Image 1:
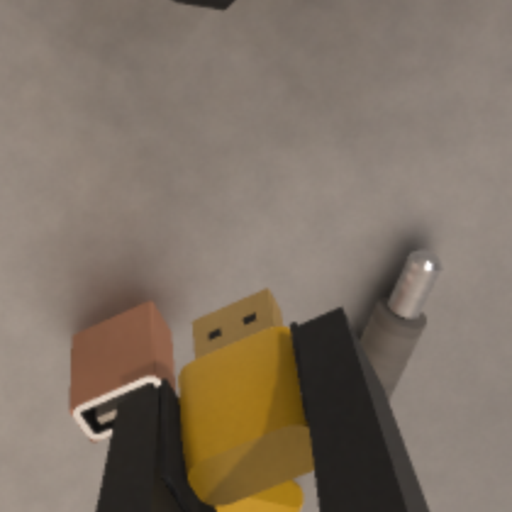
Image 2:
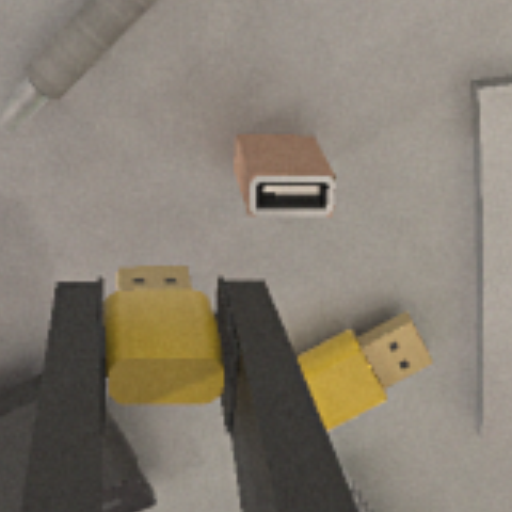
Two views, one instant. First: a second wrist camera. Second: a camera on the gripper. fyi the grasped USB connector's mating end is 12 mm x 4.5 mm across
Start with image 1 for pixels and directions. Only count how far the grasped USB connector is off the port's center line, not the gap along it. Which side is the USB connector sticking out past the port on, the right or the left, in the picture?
right

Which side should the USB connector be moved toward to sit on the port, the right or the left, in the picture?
left

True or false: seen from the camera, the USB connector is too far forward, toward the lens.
True

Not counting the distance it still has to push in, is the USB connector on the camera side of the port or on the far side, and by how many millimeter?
On the camera side, 20.7 mm.

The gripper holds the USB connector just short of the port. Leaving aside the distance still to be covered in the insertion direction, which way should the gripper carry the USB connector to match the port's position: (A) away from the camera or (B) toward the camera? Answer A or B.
A
